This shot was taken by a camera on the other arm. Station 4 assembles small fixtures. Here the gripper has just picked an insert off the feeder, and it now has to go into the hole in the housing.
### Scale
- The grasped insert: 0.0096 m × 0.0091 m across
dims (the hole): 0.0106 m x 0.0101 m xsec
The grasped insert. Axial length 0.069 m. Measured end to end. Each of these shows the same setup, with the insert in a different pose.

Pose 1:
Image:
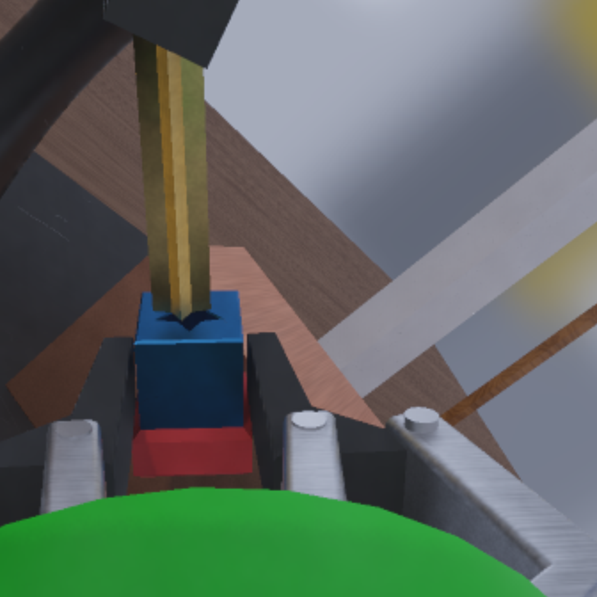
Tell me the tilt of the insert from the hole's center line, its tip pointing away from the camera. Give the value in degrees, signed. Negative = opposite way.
1

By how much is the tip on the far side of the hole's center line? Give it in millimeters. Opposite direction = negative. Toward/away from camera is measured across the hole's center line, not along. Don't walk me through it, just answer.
-2.1

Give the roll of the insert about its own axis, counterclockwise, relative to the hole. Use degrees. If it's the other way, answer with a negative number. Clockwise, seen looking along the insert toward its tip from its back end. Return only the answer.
-1

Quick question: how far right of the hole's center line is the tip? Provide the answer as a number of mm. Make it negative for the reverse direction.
-1.2
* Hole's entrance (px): x=189, y=314

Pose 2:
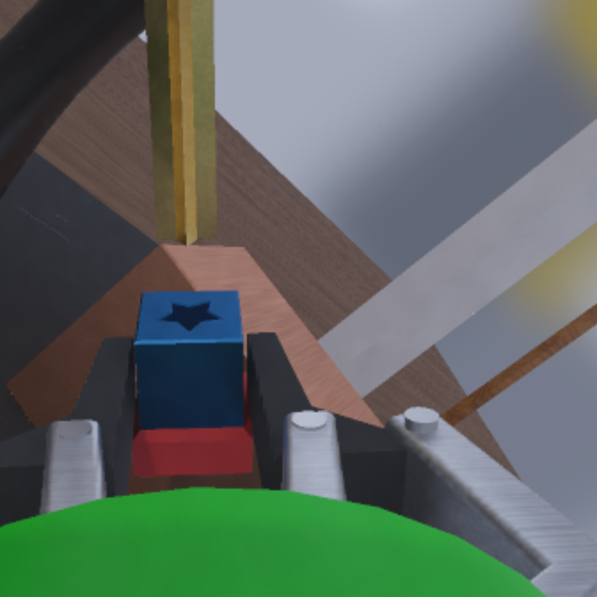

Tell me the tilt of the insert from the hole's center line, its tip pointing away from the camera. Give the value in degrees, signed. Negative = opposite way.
0

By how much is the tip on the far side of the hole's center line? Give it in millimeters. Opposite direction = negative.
0.0

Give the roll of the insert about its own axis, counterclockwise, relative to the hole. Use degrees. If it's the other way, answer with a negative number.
0

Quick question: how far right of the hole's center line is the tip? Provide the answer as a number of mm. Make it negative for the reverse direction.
0.0
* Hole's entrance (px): x=189, y=314

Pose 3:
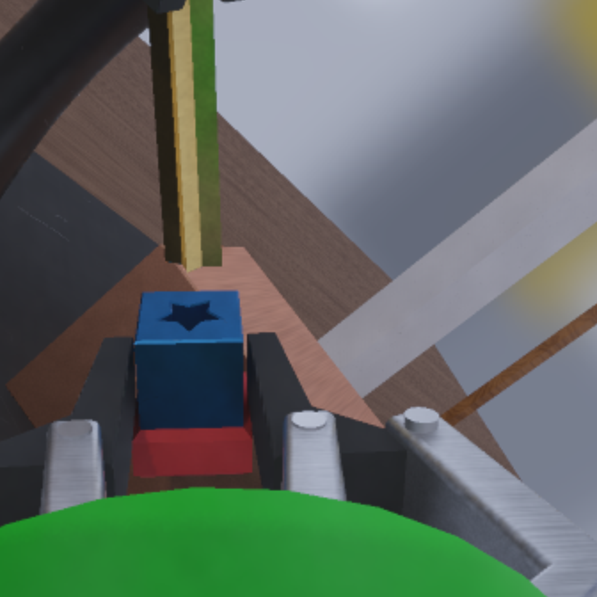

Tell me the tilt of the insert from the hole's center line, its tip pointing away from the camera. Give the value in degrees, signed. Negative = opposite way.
0

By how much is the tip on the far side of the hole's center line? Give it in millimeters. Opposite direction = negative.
-1.3

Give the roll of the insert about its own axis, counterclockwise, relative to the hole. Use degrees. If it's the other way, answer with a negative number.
-17

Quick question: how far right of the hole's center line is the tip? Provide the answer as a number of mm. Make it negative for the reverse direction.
1.4
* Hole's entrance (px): x=189, y=314

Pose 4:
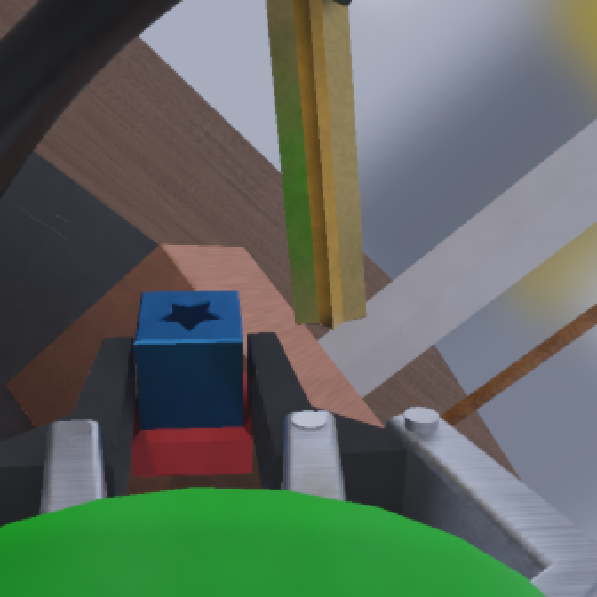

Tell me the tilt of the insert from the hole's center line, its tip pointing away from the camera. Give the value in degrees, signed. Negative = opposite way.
-8

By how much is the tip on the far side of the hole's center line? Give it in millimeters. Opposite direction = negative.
-23.5

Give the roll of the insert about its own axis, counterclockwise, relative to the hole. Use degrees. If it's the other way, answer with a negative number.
-2

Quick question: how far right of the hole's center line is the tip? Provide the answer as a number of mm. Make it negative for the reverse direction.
21.1
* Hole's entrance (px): x=189, y=314
